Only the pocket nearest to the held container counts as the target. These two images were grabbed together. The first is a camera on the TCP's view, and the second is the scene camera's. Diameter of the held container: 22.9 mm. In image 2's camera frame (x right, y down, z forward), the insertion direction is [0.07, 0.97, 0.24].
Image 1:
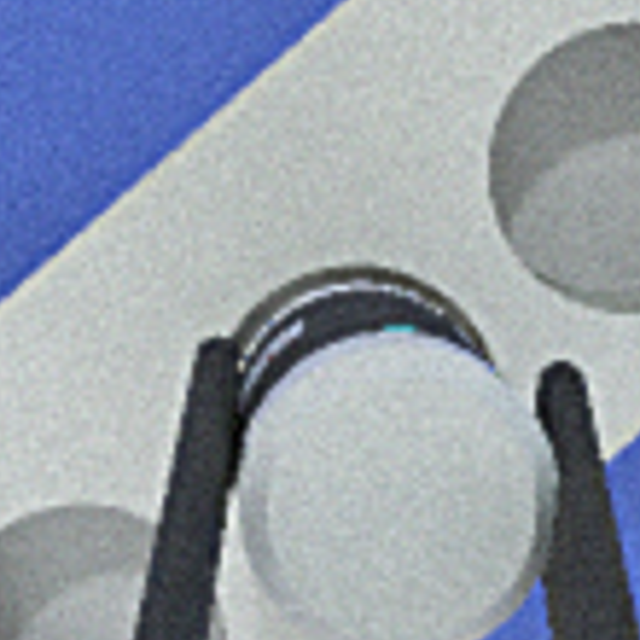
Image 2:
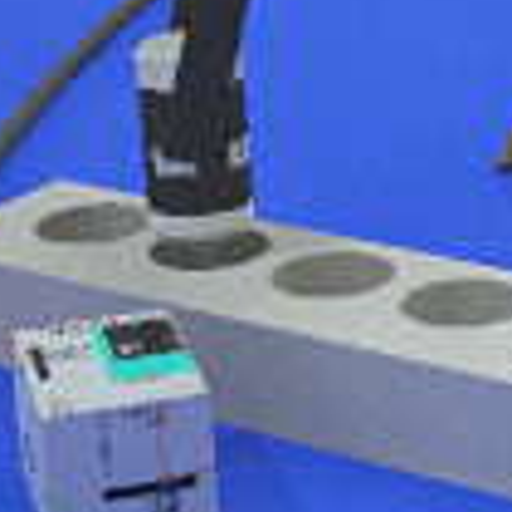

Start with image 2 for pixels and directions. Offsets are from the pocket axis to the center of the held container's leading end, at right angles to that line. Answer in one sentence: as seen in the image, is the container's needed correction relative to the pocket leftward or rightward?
Its needed correction is rightward.

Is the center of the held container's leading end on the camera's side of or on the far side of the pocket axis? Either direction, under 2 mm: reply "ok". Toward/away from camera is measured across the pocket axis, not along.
ok

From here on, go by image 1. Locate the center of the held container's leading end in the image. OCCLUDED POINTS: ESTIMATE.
[358, 405]

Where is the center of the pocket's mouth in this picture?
[356, 409]

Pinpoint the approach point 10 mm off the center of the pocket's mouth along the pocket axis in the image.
[357, 428]

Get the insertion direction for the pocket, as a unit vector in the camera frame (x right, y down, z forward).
[0.00, -0.08, 1.00]

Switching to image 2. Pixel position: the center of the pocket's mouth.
[209, 248]

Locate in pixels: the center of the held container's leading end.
[202, 229]

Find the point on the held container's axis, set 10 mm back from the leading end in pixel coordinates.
[199, 185]

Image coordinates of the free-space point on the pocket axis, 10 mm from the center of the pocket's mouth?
[205, 204]

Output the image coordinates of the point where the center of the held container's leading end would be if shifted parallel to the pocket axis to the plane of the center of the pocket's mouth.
[204, 248]

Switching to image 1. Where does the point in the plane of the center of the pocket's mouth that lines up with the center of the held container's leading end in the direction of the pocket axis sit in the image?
[357, 398]

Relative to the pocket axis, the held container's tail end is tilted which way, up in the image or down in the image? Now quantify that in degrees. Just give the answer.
0°
